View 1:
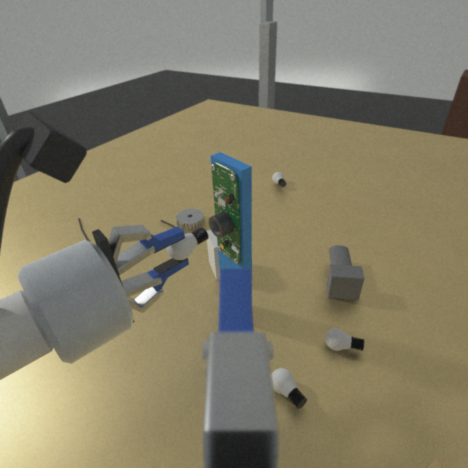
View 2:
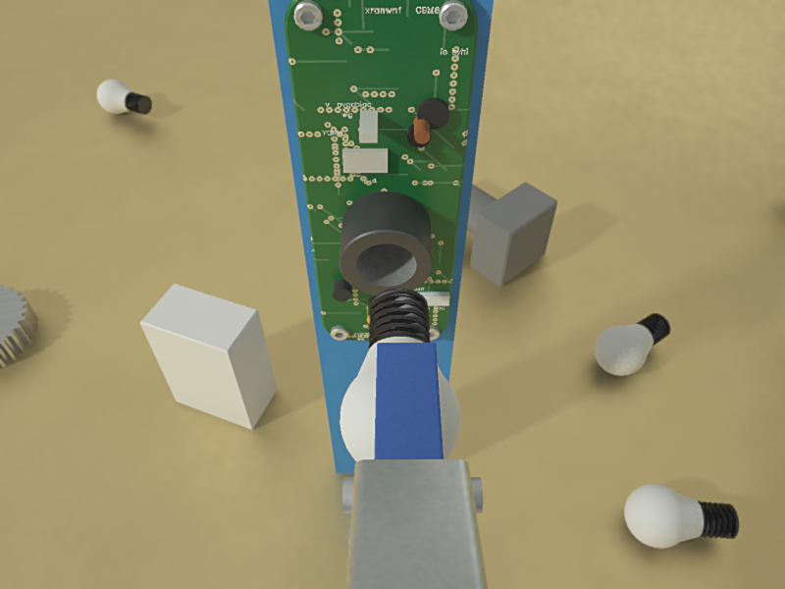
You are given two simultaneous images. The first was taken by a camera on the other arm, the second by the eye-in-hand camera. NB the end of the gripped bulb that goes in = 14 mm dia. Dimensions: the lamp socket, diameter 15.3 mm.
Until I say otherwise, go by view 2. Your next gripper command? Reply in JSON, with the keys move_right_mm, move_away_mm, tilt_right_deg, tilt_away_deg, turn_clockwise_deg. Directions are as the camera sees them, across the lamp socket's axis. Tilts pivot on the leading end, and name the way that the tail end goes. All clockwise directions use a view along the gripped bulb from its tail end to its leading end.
{"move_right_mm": -3.1, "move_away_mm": 2.4, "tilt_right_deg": 0, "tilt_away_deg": -2, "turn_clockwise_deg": 0}
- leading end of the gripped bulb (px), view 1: [204, 233]
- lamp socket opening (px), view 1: [215, 227]
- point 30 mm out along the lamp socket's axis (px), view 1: [191, 239]
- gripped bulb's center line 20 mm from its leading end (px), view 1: [188, 242]
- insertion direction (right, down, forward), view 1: [0.77, -0.41, 0.49]
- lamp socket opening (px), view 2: [386, 265]
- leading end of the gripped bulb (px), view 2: [399, 305]
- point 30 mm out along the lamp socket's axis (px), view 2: [385, 362]
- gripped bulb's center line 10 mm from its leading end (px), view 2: [399, 340]
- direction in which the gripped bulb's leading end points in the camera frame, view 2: [0.00, -0.77, 0.64]
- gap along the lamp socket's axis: 15.4 mm
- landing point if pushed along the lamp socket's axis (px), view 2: [398, 259]
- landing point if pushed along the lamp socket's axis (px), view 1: [217, 227]
